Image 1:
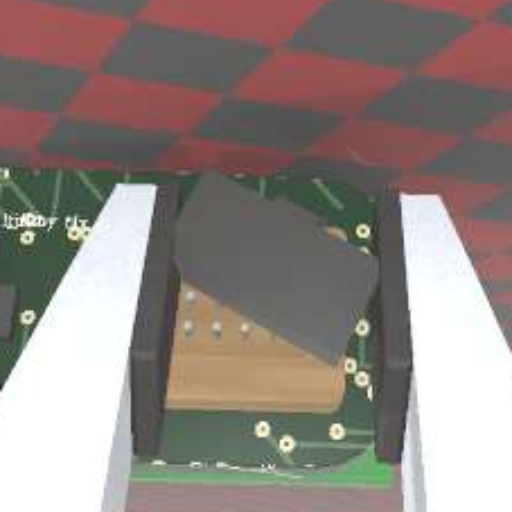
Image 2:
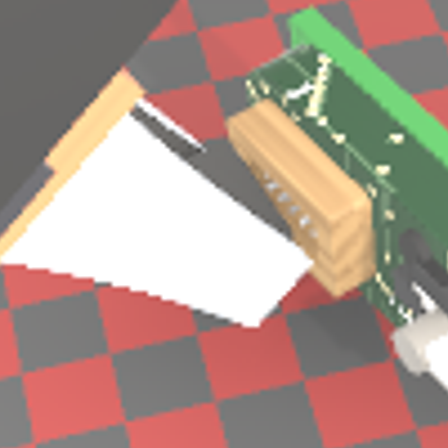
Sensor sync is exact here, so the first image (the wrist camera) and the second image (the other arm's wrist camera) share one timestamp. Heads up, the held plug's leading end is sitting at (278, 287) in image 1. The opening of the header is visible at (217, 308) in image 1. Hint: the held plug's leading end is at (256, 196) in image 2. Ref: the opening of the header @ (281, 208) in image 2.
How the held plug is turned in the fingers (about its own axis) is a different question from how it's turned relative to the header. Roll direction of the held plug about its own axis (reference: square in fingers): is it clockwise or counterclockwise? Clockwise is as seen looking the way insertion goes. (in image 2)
clockwise
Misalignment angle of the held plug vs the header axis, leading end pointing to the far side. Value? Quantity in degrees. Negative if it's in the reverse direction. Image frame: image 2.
+4
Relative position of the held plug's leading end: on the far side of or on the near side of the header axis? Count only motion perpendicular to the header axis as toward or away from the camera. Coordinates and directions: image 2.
far side
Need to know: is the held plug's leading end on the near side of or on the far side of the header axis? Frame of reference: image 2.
far side
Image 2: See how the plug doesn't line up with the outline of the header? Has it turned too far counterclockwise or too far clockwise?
clockwise
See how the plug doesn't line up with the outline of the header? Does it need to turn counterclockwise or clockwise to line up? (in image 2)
counterclockwise
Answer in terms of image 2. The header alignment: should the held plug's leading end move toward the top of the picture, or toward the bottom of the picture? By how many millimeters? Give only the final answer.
down, 3.4 mm
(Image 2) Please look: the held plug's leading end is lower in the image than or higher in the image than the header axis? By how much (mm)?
higher, 3.4 mm
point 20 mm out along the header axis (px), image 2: (167, 271)
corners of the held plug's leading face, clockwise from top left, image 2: (228, 136), (296, 234), (283, 255), (217, 160)
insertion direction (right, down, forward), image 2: [0.81, -0.49, 0.31]
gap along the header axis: 0.6 mm
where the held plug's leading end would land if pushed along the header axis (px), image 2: (259, 194)
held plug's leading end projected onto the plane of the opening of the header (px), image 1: (278, 288)
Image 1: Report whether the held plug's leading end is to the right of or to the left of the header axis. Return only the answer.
right
